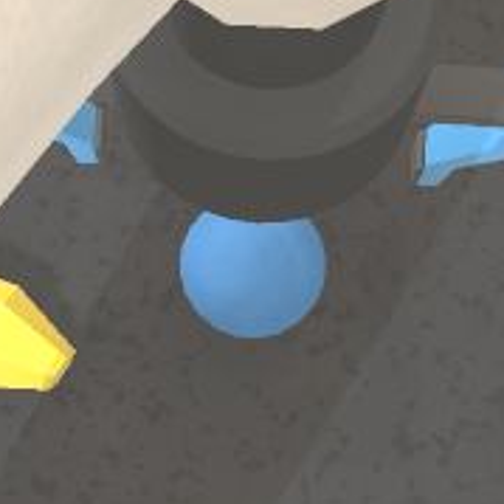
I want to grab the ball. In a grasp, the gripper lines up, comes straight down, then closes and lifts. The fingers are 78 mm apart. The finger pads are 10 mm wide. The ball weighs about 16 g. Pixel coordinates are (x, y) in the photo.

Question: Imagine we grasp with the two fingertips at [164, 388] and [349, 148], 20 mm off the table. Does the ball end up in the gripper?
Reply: Yes.
